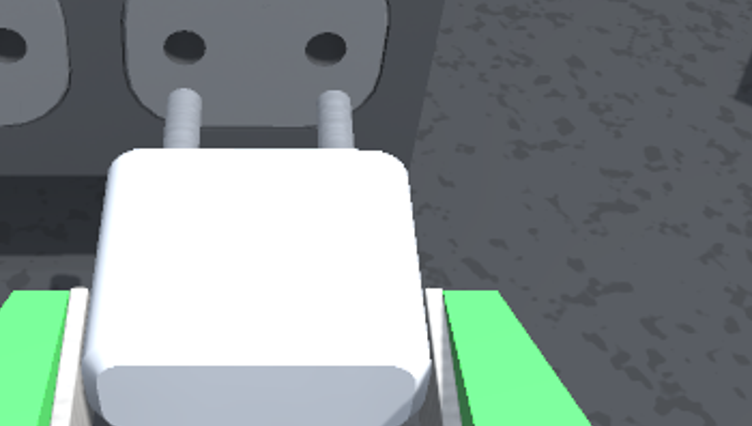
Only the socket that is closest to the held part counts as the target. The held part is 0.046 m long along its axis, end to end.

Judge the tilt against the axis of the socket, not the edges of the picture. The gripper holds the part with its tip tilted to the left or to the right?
The tip is tilted to the right.
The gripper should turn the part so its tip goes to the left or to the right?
So the tip goes to the left.
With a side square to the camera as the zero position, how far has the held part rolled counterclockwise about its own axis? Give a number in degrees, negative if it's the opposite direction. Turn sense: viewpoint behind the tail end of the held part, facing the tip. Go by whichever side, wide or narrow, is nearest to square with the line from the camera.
0
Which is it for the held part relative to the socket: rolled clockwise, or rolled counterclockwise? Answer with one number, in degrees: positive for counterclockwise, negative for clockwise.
3
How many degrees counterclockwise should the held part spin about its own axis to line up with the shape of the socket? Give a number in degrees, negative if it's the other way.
-3
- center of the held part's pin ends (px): [259, 99]
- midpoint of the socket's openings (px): [255, 48]
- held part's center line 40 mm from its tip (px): [257, 353]
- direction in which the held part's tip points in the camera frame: [-0.02, -0.75, 0.66]
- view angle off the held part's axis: 40°
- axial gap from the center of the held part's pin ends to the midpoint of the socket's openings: 10 mm
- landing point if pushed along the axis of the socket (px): [254, 50]
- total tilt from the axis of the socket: 4°
